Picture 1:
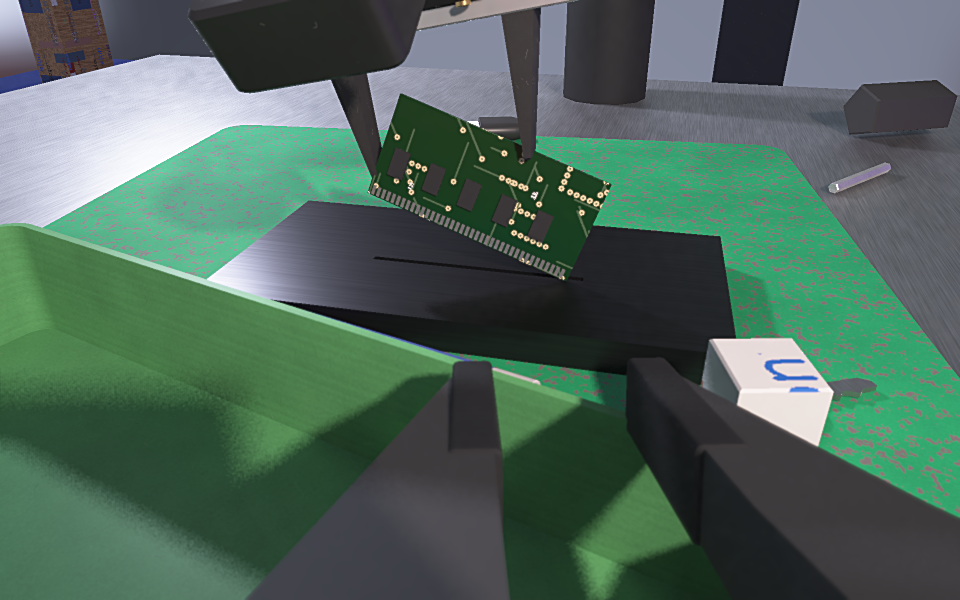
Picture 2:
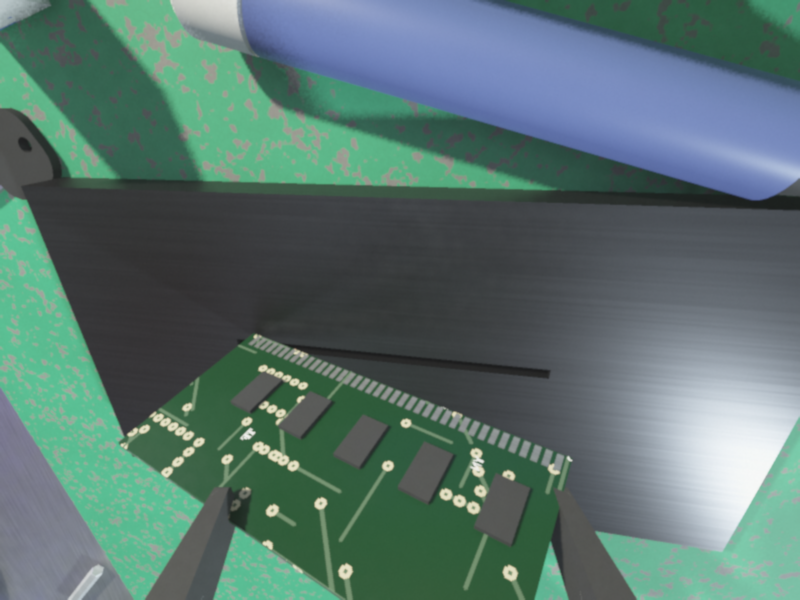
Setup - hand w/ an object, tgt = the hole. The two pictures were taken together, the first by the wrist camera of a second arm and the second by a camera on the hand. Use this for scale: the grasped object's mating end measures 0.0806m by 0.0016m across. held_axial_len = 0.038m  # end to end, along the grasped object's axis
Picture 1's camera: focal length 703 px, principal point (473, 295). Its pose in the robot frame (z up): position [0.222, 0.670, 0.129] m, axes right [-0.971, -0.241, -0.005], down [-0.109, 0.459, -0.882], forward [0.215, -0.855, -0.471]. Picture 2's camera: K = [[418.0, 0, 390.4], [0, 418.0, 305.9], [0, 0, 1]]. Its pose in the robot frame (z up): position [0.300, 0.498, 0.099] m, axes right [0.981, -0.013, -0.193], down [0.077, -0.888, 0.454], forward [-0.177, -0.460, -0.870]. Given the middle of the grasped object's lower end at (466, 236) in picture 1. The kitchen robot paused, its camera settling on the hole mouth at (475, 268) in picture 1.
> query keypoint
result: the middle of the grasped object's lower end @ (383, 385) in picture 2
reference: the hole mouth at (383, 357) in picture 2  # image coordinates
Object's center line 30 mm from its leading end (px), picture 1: (496, 160)
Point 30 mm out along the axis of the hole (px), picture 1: (474, 192)
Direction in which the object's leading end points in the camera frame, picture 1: [-0.36, 0.86, 0.37]
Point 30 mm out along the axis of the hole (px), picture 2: (350, 444)
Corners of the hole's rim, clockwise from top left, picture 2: (239, 339), (546, 369), (545, 378), (241, 347)
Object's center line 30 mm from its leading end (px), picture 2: (295, 499)
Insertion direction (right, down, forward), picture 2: [0.19, -0.45, 0.87]
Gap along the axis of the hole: 13.6 mm
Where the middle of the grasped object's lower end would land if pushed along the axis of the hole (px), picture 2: (394, 352)
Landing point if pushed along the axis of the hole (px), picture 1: (466, 269)
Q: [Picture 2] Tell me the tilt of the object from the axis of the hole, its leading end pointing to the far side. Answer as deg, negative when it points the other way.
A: -15
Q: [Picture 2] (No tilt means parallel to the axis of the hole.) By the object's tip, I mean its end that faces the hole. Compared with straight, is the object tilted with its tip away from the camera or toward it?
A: It's tilted with its tip toward the camera.
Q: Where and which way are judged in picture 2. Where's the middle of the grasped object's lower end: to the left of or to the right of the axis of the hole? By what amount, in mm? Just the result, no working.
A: Right, 2.3 mm
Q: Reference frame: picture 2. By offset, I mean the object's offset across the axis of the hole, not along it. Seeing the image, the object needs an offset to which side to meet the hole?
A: The left
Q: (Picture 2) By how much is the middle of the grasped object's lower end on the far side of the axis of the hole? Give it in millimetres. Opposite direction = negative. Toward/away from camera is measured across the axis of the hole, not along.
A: -2.7
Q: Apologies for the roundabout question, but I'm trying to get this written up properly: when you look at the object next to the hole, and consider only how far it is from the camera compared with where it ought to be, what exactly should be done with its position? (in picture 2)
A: Move it farther from the camera
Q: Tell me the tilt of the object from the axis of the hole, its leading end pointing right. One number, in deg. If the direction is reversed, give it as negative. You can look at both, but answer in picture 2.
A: 16
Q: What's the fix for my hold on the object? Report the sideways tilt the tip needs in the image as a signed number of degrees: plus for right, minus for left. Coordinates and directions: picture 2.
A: -16°
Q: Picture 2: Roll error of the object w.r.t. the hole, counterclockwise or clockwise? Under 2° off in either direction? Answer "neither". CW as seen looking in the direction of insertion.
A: neither
